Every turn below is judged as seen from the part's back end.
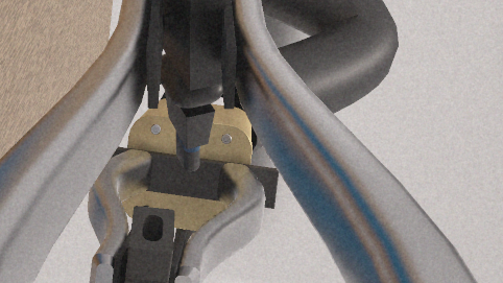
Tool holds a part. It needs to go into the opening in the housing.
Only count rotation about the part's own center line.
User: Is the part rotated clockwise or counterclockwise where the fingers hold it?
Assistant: Counterclockwise
